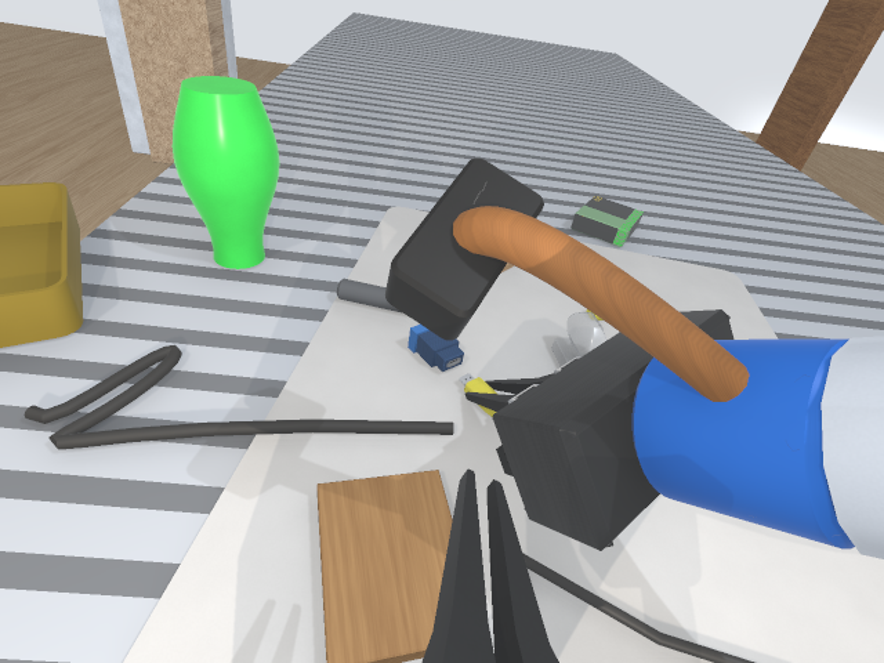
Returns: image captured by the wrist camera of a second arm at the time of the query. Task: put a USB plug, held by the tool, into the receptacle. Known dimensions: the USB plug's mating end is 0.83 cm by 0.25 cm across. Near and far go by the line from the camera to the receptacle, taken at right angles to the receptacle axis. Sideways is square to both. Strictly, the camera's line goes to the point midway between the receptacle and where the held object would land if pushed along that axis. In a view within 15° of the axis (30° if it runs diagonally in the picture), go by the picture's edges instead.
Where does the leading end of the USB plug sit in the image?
(464, 376)
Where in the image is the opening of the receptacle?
(453, 362)
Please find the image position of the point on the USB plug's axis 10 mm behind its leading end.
(475, 387)
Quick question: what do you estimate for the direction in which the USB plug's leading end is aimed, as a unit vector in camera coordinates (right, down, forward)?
[-0.62, -0.56, 0.55]
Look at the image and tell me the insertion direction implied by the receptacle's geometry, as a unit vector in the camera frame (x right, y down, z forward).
[-0.59, -0.55, 0.59]
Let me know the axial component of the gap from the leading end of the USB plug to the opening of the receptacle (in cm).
0.98
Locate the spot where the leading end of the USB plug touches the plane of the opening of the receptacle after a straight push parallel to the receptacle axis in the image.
(453, 366)
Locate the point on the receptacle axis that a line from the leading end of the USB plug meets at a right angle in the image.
(464, 372)
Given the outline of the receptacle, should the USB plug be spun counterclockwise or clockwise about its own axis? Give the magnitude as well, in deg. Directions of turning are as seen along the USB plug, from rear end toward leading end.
Can't tell exactly from this view: probably between 33 degrees clockwise and 10 degrees counterclockwise. A closer look or another angle would help.
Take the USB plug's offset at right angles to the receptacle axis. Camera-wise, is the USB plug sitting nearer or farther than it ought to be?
farther
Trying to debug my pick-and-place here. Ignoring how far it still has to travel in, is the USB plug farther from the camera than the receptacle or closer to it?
Farther
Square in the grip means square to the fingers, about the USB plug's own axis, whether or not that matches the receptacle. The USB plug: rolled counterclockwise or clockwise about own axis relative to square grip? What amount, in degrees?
Hard to tell from this view: somewhere between 18 degrees clockwise and 26 degrees counterclockwise. A closer look or another angle would help.
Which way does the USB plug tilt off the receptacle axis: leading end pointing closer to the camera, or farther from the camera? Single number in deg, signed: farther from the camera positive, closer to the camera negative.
-3
